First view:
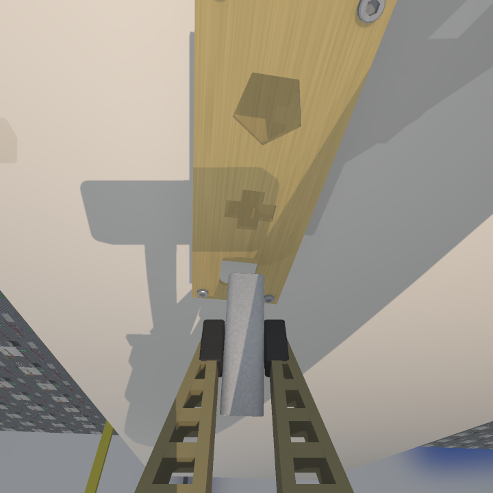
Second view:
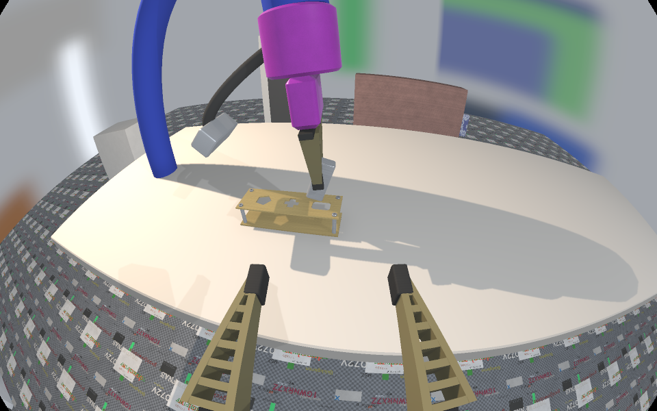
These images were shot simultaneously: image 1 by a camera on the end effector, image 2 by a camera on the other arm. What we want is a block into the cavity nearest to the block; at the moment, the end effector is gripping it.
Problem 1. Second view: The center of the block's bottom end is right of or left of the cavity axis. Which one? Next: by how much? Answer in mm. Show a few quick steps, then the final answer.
Tip at (314, 195), cavity at (321, 205)
Gap along the axis ≈ 11.1 mm
Pushed straight in, it lands at (314, 203)
Its miss has a component of 6.3 px left
Scale that way ≈ 0.82 px/mm
Offset = 6.3 / 0.82 = 7.7 mm
=> left, 7.7 mm
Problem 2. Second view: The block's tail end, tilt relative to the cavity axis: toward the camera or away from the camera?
toward
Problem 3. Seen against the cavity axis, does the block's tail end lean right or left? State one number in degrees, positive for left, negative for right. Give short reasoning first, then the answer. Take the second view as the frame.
Tip at (314, 195)
30 mm back along its center line: (322, 175)
If it were straight, that would be at (313, 173)
The difference has a component of 8.2 px right
At about 0.89 px/mm, that's 8.2 / 0.89 = 9.2 mm
Its tail end leans asin(9.2 / 30) = 18° that way, so its tip points left
=> -18
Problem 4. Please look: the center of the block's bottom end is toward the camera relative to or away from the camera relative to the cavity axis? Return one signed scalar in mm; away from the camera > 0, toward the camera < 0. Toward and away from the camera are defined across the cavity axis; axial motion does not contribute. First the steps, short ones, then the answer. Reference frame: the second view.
The second view: tip at (314, 195), cavity at (321, 205)
The first view: tip at (246, 281), cavity at (238, 272)
Let g be the gap along the axis, d the offset away from the second view's camera, and s the offset to the right in the second view
s ≈ -7.7 mm
In the second view it looks 11.5 mm out along the axis: 0.8 g + 0.6 d + 0.01 s = 11.5
In the first view it looks 3.7 mm across the axis (right is positive): 0.99 d + 0.1 s = 3.7
Solving: g = 11.1 mm, d = 4.5 mm
=> 4.5
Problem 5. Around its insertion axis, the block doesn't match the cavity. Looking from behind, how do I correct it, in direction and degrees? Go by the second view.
Clockwise by 8°
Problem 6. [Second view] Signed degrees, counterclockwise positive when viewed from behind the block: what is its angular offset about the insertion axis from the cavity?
+8
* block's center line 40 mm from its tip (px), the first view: (242, 386)
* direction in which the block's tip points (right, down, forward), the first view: [0.04, -0.90, 0.44]
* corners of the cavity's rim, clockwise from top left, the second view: (313, 200), (331, 202), (329, 210), (310, 208)
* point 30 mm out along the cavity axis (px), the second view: (320, 184)
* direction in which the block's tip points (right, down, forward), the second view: [-0.31, 0.74, 0.60]
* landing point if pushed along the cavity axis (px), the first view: (246, 261)
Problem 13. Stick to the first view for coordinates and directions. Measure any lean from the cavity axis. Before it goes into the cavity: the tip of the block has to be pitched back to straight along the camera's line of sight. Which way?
Away from the lens
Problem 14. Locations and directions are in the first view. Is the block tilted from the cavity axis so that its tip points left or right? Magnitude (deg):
right, 1°
